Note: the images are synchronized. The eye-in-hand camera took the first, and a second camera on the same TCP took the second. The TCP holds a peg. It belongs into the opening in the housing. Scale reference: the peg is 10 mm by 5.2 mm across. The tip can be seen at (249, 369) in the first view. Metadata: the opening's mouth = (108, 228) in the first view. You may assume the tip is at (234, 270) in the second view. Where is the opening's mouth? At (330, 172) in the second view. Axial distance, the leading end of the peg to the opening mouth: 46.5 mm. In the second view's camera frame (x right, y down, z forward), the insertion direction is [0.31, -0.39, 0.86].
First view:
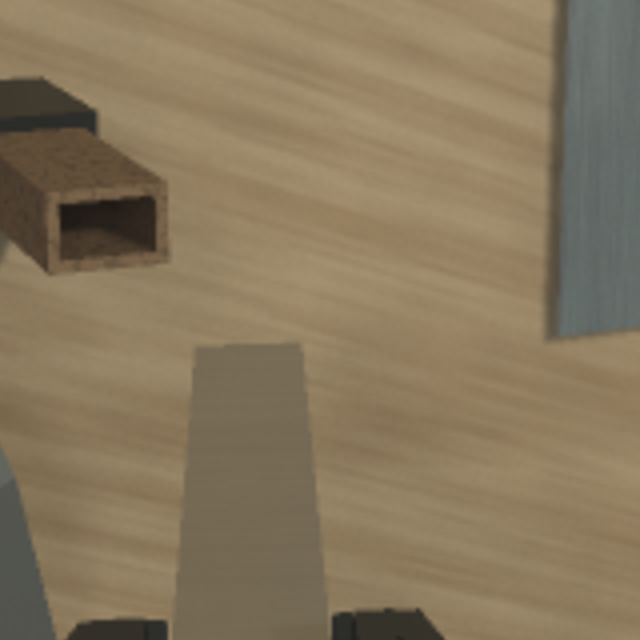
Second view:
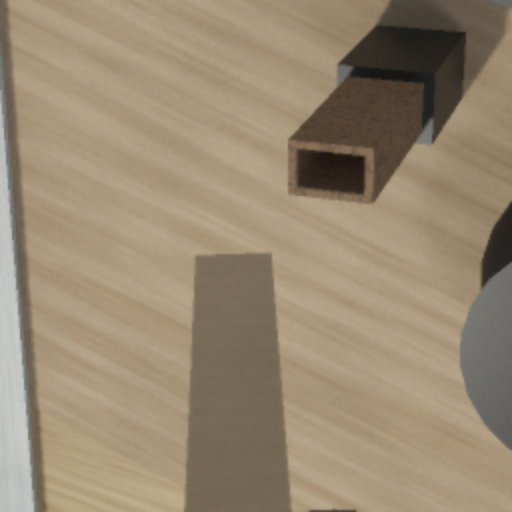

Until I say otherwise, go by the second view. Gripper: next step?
Tilt the peg's back end 20 degrees left, pivoting on its tip. Shift the peg 3.0 mm down in the image. Then guide it straight in.

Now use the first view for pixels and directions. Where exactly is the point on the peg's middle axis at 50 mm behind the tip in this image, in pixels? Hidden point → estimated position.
(251, 590)

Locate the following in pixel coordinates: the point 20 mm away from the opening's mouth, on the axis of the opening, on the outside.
(162, 270)

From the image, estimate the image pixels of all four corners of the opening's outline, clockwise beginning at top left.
(59, 205), (155, 196), (156, 252), (61, 261)

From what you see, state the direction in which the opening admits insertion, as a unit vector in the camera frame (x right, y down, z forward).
[-0.36, -0.23, 0.90]

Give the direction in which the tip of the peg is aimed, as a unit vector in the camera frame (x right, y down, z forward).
[-0.03, -0.25, 0.97]

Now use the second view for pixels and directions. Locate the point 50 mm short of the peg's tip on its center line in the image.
(237, 483)

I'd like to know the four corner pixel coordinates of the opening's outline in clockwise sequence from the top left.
(296, 149), (365, 156), (363, 195), (296, 187)

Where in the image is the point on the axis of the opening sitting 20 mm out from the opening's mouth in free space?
(293, 217)

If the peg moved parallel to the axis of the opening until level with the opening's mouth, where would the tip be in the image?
(330, 154)

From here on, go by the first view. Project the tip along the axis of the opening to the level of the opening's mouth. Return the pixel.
(109, 254)

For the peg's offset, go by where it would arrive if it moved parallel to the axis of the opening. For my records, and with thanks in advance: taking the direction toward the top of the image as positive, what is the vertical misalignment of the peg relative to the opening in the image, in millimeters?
-3.0 mm

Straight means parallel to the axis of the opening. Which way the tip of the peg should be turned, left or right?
It should be turned to the left.
